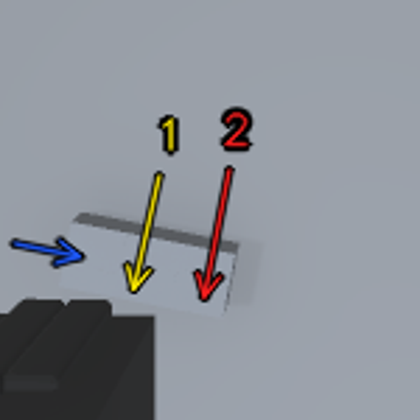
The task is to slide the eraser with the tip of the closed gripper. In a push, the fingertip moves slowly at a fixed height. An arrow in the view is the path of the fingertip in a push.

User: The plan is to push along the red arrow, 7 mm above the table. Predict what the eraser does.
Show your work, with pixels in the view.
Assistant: The push goes from [229, 169] to [204, 296].
In the view, it goes mostly down.
The center of mass is at [151, 264].
The push's line passes right of the center of mass.
Pushing down, right of the center of mass, turns it clockwise.
Answer: It slides, and turns clockwise by about 50° (seen from above).
